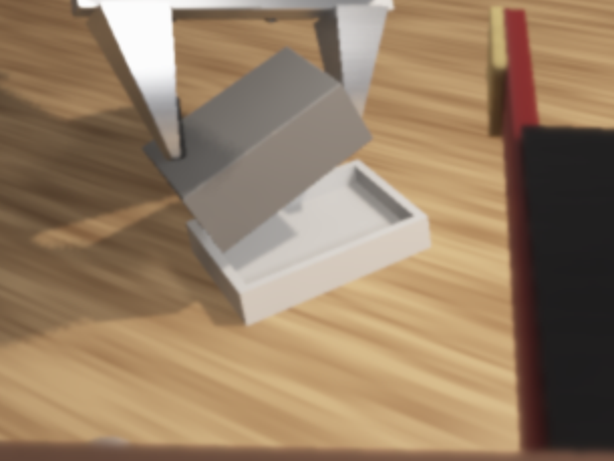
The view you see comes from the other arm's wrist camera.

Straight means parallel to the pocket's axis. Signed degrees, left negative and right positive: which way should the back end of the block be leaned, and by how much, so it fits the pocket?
+19.4°
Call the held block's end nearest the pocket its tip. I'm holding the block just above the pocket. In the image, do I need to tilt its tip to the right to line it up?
No
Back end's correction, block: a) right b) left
a
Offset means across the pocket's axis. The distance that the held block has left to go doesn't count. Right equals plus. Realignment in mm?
6.5 mm
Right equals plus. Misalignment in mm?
-6.5 mm
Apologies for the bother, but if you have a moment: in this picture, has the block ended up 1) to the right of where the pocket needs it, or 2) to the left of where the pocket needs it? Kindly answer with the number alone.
2
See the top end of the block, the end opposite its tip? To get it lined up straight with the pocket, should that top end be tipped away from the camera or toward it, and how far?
Away from the camera, 5.9 degrees.
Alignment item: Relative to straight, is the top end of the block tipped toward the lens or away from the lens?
The top end is tipped 5.9° toward the lens.
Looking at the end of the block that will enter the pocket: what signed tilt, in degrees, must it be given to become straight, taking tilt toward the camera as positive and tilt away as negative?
5.9°
